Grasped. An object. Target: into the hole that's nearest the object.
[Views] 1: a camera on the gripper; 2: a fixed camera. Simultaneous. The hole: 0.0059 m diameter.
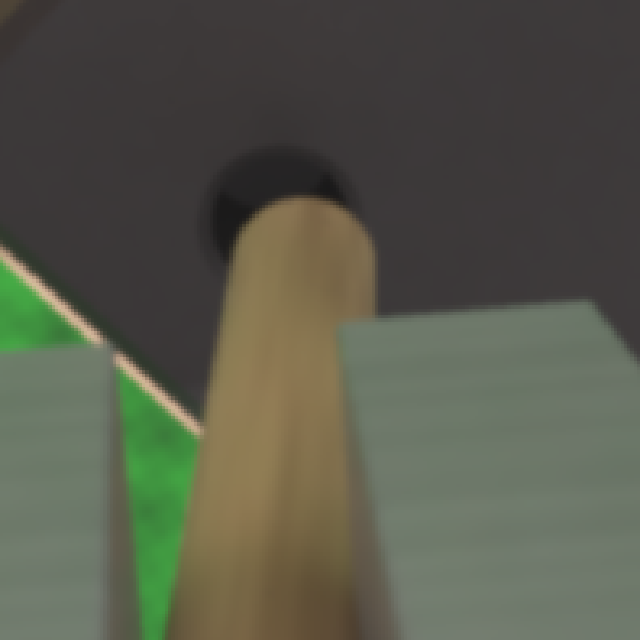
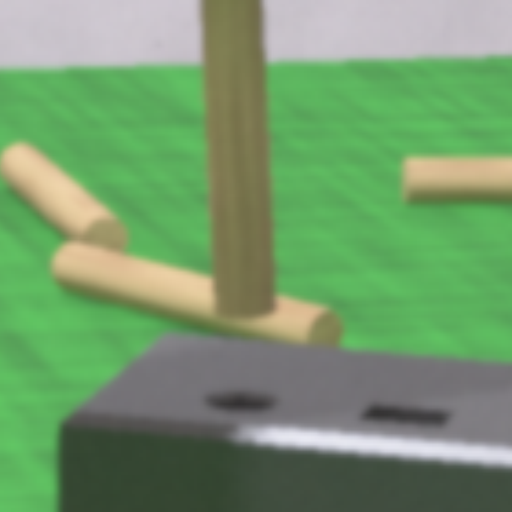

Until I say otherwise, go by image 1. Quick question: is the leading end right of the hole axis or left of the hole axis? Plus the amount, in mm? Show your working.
Leading end at (304, 266), hole at (280, 225)
Gap along the axis ≈ 8.2 mm
Pushed straight in, it lands at (293, 208)
Its miss has a component of 15.6 px right
Scale that way ≈ 23.39 px/mm
Offset = 15.6 / 23.39 = 0.7 mm
Answer: right, 0.7 mm

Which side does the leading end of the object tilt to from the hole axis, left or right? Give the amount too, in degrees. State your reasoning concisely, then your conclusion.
Leading end at (304, 266)
30 mm back along its center line: (270, 589)
If it were straight, that would be at (360, 577)
The difference has a component of 90.6 px left
At about 33.95 px/mm, that's 90.6 / 33.95 = 2.7 mm
Its rear end leans asin(2.7 / 30) = 5° that way, so its leading end points right
Answer: right, 5°

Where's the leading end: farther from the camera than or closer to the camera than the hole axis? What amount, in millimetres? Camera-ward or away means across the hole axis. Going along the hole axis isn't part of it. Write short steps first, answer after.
Image 1: leading end at (304, 266), hole at (280, 225)
Image 2: leading end at (245, 310), hole at (242, 401)
Let g be the gap along the axis, d the offset away from image 1's camera, and s the offset to the right in image 1
s ≈ 0.7 mm
In image 1 it looks 1.8 mm out along the axis: 0.29 g + 0.96 d - 0.01 s = 1.8
In image 2 it looks 8.2 mm out along the axis: 0.97 g - 0.2 d + 0.16 s = 8.2
Solving: g = 8.2 mm, d = -0.6 mm
Answer: closer, 0.6 mm
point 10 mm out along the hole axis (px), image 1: (292, 299)
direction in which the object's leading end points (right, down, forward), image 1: [0.03, -0.31, 0.95]
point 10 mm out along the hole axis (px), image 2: (245, 293)
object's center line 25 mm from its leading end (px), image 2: (233, 41)
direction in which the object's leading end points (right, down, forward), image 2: [0.02, 0.96, 0.26]
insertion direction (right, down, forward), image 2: [-0.05, 0.98, 0.20]
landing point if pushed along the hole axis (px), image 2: (243, 398)

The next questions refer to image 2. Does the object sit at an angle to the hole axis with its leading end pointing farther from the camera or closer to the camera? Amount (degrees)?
farther, 3°
